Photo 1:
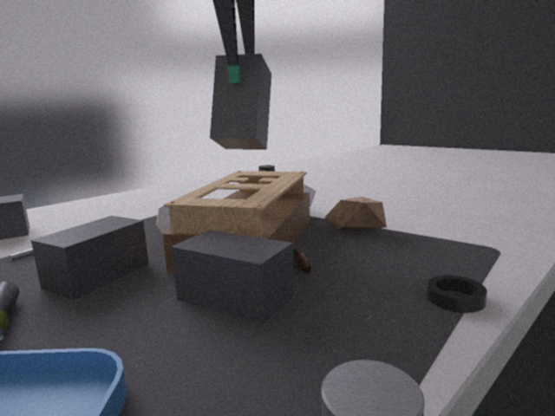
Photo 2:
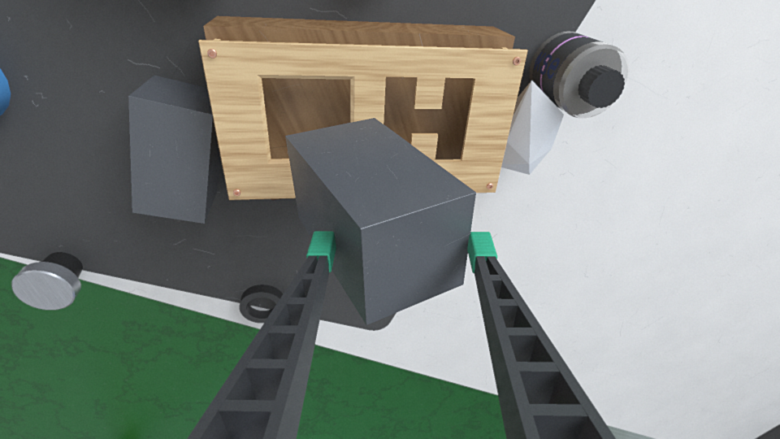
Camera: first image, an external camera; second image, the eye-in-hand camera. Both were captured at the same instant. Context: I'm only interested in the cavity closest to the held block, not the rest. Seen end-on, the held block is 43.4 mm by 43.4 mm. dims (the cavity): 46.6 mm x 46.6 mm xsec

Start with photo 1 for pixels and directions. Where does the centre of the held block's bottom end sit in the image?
(239, 144)
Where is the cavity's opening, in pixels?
(230, 192)
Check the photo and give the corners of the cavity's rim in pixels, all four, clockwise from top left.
(196, 197), (217, 187), (261, 188), (244, 199)
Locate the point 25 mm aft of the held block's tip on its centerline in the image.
(241, 118)
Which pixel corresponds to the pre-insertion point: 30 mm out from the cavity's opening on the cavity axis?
(228, 161)
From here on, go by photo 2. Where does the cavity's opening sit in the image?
(309, 122)
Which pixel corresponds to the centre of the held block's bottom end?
(335, 168)
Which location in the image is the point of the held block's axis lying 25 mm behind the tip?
(357, 192)
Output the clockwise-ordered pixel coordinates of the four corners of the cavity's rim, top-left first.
(260, 78), (350, 80), (350, 159), (270, 160)
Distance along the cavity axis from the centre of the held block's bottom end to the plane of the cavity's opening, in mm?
44.0 mm
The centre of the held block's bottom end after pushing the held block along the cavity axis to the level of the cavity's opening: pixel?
(332, 134)
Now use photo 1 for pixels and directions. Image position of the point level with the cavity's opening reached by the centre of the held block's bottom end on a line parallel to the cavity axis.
(242, 189)
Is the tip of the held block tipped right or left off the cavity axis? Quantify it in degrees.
8° left
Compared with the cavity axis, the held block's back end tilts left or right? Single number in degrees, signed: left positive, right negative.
-8
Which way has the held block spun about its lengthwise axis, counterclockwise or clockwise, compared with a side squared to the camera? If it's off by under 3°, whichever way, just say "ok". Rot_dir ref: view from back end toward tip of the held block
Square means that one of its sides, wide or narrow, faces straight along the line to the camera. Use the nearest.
clockwise
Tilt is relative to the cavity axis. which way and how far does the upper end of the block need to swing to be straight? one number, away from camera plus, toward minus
-19°
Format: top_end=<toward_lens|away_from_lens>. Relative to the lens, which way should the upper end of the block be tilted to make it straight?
top_end=toward_lens
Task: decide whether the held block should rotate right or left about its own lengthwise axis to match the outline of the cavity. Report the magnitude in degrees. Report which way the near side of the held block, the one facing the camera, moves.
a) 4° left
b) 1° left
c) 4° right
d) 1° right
a
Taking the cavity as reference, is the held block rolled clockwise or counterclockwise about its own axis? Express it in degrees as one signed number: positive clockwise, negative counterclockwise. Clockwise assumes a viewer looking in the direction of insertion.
-4
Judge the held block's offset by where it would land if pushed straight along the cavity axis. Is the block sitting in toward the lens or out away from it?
out
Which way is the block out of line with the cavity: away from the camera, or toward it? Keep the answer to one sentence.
It is out of line away from the camera.
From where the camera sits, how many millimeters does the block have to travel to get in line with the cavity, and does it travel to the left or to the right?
11.7 mm, to the left
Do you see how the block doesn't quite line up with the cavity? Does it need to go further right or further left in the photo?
It needs to go further left.
